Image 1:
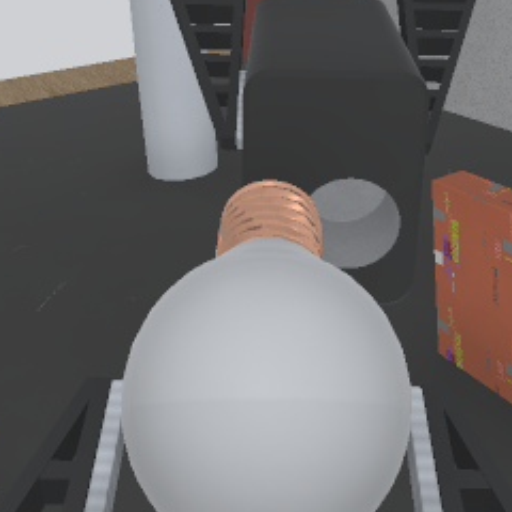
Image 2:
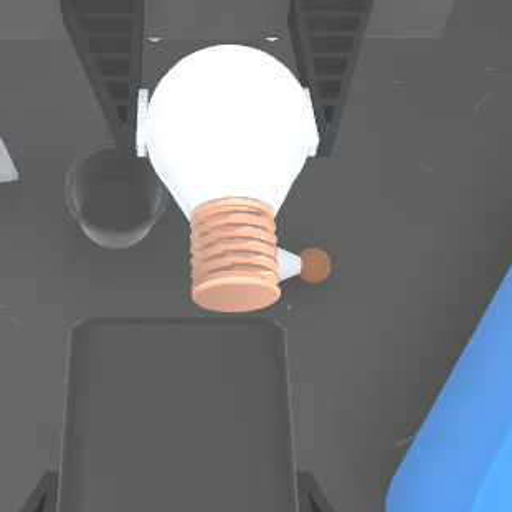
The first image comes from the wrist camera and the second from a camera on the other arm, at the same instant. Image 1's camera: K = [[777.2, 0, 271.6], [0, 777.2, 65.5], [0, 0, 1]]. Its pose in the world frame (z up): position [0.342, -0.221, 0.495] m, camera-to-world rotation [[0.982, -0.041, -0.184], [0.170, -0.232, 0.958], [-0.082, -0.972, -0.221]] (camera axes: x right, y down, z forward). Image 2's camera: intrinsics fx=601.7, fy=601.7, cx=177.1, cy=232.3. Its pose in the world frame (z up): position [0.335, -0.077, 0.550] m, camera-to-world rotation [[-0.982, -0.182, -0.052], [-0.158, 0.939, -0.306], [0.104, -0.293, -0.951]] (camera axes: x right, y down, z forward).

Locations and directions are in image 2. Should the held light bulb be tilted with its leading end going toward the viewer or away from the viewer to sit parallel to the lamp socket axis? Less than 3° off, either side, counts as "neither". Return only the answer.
Away
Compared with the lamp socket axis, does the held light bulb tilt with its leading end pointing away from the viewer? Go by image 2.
No
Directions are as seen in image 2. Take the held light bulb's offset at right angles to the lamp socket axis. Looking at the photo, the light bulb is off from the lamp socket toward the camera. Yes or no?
Yes
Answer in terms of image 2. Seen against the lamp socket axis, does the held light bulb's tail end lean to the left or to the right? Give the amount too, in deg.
0°
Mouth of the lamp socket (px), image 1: [349, 224]
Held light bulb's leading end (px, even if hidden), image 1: [270, 221]
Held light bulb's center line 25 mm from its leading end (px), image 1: [268, 322]
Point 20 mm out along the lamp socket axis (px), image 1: [359, 288]
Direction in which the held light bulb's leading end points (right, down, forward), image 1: [0.01, -0.38, 0.93]
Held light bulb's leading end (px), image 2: [236, 298]
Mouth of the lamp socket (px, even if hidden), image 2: [159, 355]
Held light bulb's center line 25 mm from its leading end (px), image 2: [230, 182]
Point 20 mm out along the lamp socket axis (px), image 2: [160, 255]
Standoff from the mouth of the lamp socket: 0.0095 m
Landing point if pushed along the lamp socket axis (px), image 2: [238, 349]
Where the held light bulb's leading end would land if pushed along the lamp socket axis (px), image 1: [271, 194]
